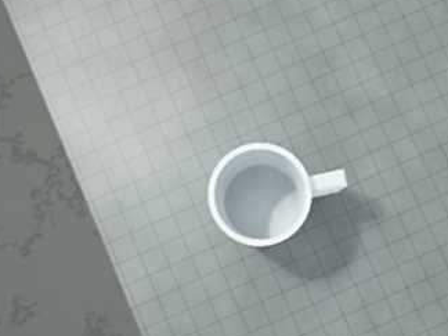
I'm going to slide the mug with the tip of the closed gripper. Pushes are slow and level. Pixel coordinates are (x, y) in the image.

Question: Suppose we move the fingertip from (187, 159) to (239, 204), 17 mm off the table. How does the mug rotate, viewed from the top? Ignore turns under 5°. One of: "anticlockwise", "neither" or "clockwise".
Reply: anticlockwise
